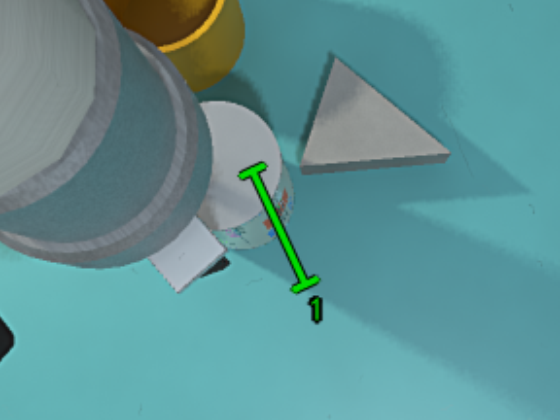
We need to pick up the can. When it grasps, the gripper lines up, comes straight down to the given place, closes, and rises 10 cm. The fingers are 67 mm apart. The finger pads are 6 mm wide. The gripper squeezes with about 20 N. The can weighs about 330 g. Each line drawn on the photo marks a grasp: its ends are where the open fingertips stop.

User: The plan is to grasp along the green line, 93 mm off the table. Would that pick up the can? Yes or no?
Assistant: No
